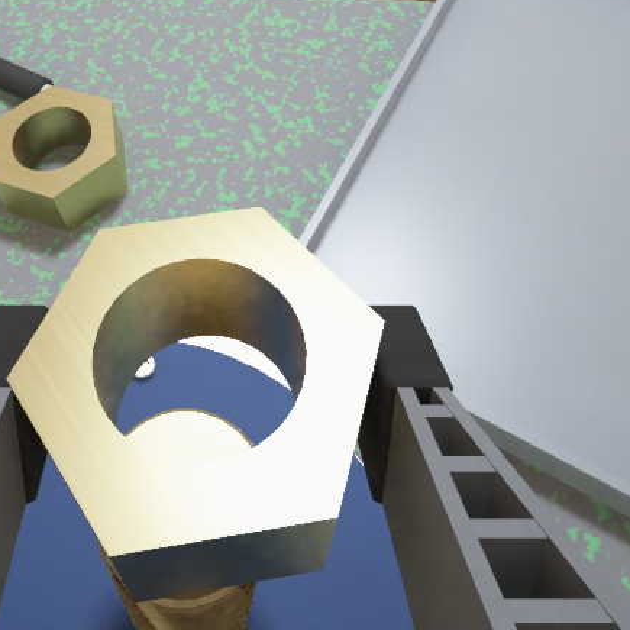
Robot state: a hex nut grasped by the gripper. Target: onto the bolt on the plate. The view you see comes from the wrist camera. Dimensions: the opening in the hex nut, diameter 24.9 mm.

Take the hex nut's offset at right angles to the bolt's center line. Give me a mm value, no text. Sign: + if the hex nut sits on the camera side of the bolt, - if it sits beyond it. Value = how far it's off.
-9.0
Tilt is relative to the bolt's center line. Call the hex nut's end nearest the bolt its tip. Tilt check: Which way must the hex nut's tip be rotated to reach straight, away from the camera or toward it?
The tip must be rotated 2° away from the camera.
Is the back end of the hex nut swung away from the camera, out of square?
Yes
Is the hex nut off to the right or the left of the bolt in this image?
The right
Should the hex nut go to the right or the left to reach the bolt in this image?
The left
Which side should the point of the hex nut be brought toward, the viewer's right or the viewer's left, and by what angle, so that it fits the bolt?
The viewer's left, 3°
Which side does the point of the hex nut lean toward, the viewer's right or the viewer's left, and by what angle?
The viewer's right, 3°
